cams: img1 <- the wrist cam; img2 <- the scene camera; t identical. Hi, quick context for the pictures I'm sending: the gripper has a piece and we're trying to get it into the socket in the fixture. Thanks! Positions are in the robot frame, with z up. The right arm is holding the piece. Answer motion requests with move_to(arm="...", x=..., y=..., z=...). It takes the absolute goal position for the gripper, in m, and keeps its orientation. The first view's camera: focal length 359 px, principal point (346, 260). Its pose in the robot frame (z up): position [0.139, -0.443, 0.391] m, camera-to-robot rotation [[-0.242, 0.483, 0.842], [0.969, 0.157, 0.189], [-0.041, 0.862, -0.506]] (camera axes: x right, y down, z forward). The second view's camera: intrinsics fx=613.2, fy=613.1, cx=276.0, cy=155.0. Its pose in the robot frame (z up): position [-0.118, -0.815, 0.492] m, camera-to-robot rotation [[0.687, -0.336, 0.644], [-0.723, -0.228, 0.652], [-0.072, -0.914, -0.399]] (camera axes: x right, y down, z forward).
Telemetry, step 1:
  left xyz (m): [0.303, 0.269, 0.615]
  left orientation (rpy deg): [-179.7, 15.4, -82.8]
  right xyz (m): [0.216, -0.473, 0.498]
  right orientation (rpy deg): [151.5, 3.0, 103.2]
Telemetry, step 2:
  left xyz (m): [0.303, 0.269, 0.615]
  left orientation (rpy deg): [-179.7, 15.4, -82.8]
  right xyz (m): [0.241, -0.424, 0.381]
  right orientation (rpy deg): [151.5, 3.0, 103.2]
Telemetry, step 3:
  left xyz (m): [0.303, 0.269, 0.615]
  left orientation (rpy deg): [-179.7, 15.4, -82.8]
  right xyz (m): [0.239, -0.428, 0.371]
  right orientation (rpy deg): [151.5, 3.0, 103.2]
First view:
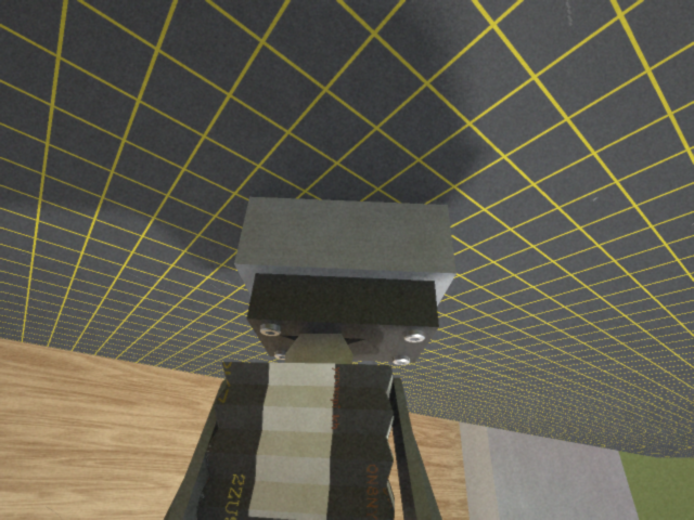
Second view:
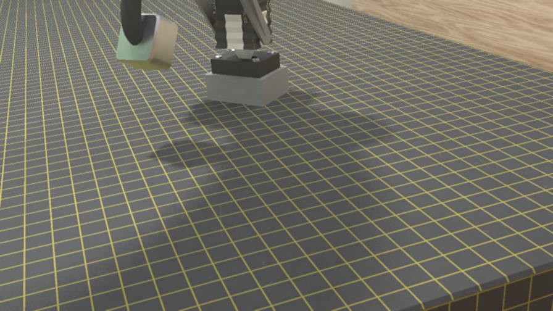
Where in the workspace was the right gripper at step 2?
[0.241, -0.424, 0.381]

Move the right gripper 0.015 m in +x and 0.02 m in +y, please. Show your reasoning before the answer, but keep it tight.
Now at [0.239, -0.428, 0.371]
Move by [0.015, 0.020, 0.000]
x: 0.239 + 0.015 = 0.254
y: -0.428 + 0.020 = -0.408
z: 0.371 + 0.000 = 0.371
Answer: move_to(arm="right", x=0.254, y=-0.408, z=0.371)

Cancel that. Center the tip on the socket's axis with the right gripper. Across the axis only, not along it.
move_to(arm="right", x=0.245, y=-0.426, z=0.371)
